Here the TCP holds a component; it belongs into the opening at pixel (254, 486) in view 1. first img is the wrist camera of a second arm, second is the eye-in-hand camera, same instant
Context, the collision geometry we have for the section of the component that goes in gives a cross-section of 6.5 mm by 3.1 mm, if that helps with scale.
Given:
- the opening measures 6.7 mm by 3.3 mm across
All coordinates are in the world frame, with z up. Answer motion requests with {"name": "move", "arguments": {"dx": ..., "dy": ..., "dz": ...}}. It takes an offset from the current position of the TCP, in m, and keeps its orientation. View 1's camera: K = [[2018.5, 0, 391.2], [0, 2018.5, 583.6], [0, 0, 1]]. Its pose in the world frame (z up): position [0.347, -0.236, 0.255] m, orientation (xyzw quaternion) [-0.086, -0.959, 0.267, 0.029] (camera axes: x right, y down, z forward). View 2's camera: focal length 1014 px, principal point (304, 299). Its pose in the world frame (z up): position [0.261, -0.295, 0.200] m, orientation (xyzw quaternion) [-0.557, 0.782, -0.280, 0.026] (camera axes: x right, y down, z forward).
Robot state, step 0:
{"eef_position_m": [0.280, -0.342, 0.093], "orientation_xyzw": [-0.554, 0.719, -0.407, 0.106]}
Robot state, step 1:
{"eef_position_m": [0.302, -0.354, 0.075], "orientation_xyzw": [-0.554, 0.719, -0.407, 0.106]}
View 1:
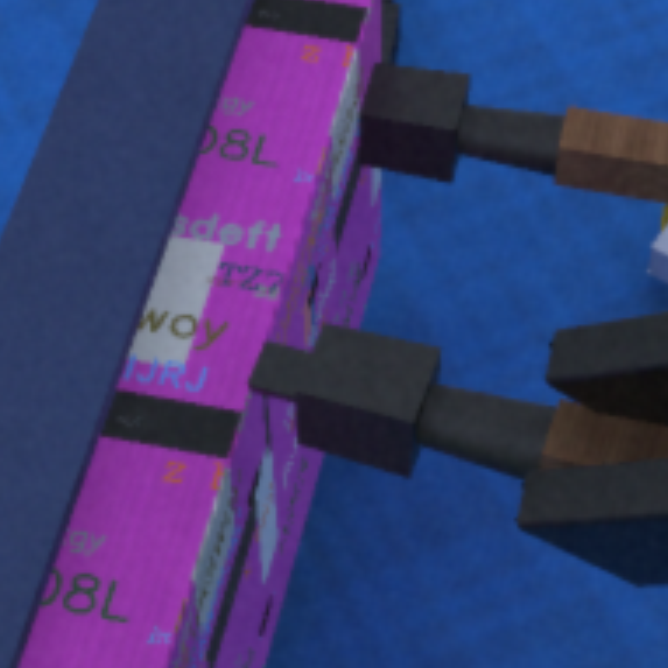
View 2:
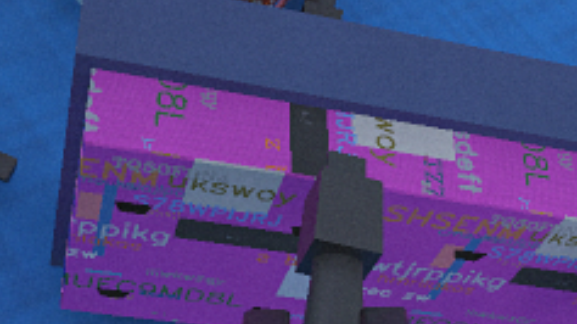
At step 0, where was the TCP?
[0.280, -0.342, 0.093]
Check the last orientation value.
[-0.554, 0.719, -0.407, 0.106]
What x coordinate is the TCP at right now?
0.302 m
